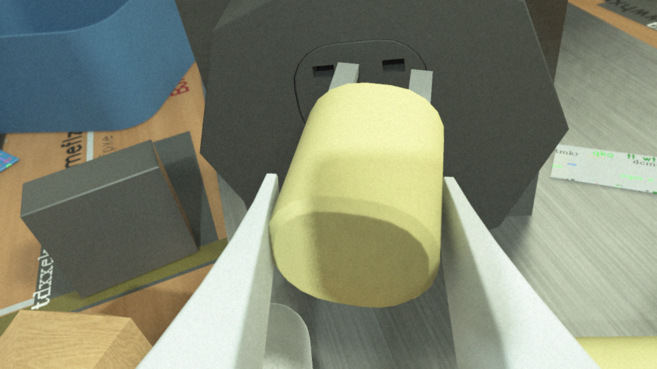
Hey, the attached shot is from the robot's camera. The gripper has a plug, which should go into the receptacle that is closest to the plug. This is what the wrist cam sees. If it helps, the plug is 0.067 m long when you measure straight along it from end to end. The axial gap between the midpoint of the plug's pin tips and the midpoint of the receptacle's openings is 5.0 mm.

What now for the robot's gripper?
Swing the plug's back end 6.0 degrees right, pivoting on its tip. Roll it 8.3 degrees counterclockwise, as seen from its back end. Shift the plug 6.7 mm left and 2.0 mm away from the camera. Then guide it straight in.
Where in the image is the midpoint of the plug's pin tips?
[382, 98]
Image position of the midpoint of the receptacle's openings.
[361, 95]
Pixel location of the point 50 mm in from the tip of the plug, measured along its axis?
[360, 210]
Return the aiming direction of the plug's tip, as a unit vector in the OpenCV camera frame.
[0.18, -0.67, 0.72]
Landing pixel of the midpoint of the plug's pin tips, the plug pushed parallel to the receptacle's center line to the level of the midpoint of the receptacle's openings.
[382, 90]
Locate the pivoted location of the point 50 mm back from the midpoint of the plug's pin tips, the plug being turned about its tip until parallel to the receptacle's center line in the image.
[381, 209]
